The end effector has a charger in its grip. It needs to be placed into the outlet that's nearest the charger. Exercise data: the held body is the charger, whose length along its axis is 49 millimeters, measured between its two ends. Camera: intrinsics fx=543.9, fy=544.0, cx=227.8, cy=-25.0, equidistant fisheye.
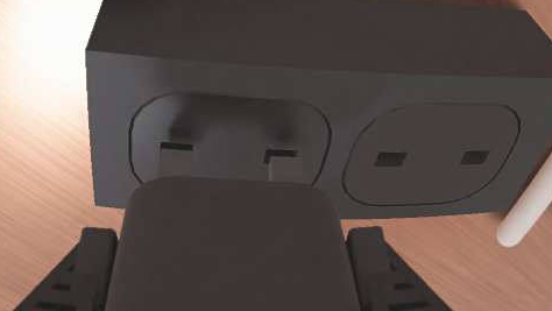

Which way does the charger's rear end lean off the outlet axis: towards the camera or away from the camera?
towards
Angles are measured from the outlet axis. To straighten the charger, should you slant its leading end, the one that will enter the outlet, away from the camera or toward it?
toward
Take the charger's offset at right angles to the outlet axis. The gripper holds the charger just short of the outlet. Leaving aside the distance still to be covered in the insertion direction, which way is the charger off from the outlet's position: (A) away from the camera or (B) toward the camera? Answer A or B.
B
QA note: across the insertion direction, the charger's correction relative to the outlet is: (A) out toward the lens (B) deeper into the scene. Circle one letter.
B
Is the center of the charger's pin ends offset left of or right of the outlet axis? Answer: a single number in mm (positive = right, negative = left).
0.4
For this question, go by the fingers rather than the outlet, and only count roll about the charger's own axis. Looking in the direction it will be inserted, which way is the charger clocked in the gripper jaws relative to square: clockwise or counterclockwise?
Clockwise
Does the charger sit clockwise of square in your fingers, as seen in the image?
Yes
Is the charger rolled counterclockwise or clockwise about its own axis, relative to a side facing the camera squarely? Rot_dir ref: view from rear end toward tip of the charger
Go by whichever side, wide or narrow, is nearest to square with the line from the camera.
clockwise
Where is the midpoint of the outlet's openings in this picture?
x=228, y=154
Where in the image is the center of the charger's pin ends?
x=230, y=159
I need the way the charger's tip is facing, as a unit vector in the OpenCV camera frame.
[0.00, -0.36, 0.93]
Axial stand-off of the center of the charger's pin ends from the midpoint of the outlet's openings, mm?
3.3 mm
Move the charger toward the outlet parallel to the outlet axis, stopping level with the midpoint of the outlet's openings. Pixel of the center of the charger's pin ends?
x=230, y=148
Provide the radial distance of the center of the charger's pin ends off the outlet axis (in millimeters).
1.9 mm
